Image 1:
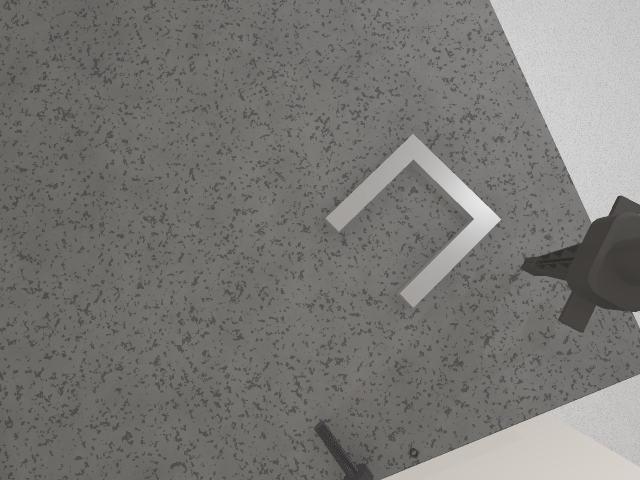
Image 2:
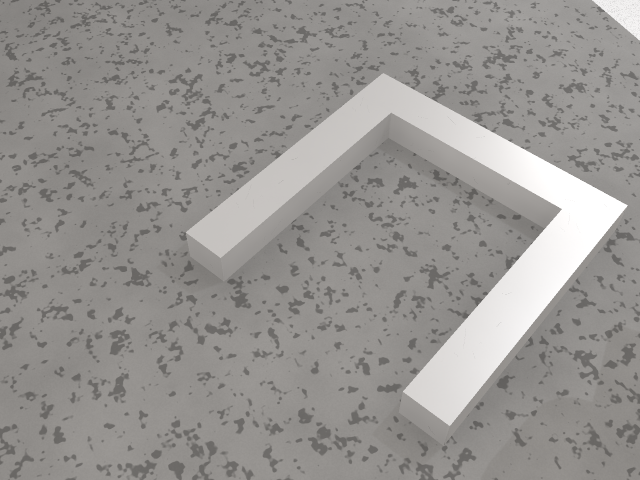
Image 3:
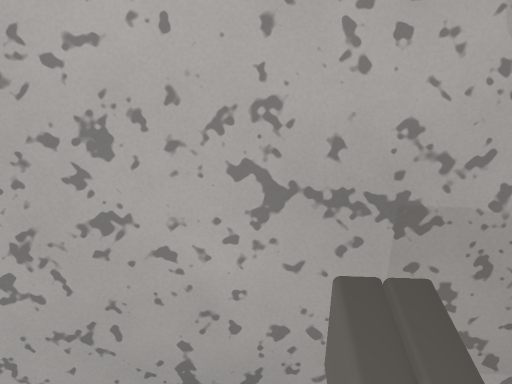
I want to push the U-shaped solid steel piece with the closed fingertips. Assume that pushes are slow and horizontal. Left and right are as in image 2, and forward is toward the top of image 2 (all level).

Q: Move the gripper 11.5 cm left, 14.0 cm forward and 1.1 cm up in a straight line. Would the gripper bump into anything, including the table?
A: No
